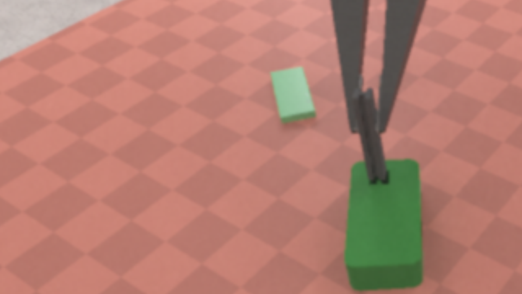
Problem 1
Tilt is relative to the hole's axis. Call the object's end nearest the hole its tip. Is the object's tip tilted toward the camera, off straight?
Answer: Yes.
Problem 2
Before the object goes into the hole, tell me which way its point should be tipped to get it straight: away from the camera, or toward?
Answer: Away
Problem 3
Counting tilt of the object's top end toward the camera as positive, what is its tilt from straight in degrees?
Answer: -3°
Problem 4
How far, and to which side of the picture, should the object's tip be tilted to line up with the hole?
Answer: 2° to the left
